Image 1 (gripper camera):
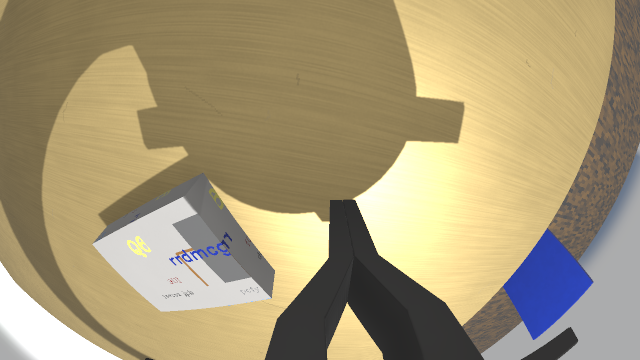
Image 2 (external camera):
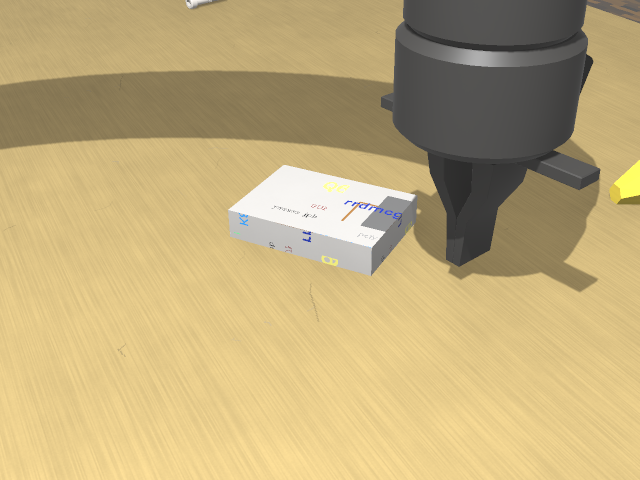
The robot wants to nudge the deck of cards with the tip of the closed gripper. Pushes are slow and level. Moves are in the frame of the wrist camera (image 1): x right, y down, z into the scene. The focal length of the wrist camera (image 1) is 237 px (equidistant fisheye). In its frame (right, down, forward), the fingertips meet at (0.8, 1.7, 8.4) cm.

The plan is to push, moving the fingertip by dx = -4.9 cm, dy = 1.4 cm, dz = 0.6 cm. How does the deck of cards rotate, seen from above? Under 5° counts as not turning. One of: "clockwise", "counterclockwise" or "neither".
neither

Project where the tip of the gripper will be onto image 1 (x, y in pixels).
(221, 254)

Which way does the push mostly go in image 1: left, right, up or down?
left
